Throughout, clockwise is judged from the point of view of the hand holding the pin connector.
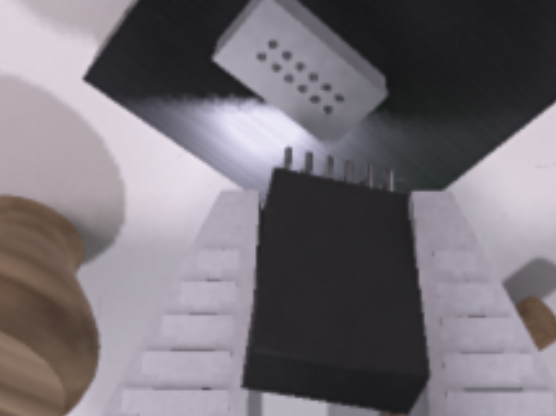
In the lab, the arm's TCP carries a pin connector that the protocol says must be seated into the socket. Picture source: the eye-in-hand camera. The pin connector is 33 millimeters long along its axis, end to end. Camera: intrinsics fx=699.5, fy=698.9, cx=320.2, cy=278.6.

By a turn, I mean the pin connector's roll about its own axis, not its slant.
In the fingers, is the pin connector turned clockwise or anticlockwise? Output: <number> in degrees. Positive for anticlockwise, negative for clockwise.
-13
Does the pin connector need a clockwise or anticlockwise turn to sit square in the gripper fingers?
Anticlockwise
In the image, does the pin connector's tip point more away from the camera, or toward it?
Away
